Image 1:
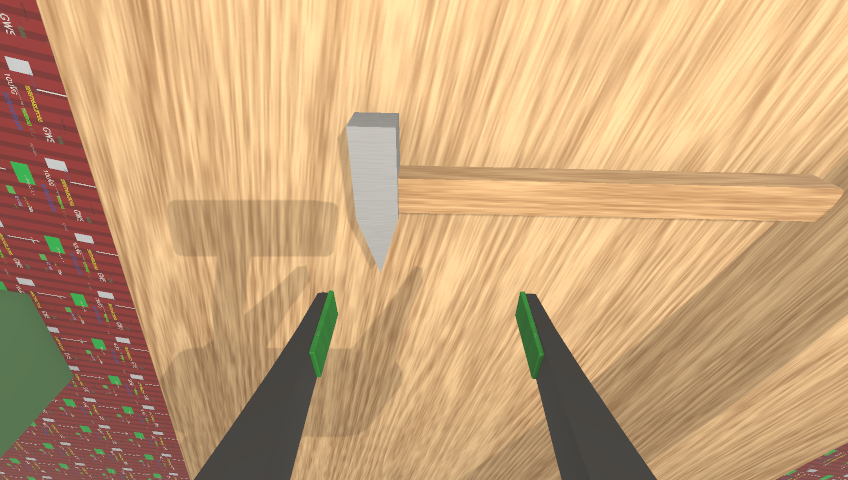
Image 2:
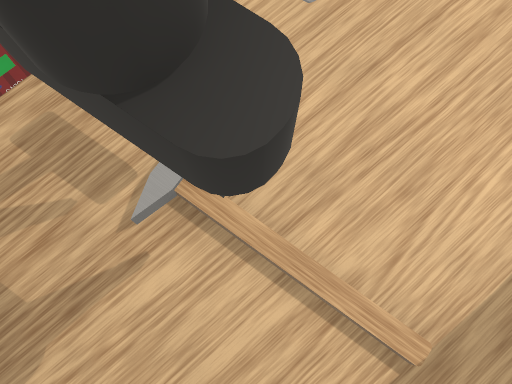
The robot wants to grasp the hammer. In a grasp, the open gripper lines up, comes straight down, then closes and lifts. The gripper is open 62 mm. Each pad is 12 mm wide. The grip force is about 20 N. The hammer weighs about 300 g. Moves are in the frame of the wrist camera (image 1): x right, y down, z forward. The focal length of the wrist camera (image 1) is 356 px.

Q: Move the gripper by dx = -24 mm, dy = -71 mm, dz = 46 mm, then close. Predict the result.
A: It's held firmly, and lifts cleanly.

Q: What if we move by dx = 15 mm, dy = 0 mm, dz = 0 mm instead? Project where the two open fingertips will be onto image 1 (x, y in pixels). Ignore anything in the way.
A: (380, 302) and (561, 303)

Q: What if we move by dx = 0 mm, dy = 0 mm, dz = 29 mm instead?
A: (352, 290) and (499, 291)
